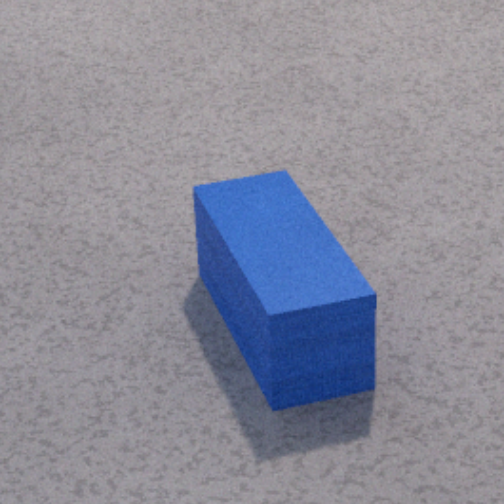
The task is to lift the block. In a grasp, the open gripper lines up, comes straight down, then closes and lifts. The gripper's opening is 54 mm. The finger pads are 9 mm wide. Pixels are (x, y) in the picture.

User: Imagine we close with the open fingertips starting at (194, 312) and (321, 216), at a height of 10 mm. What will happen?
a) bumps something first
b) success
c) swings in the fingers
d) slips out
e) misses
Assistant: b
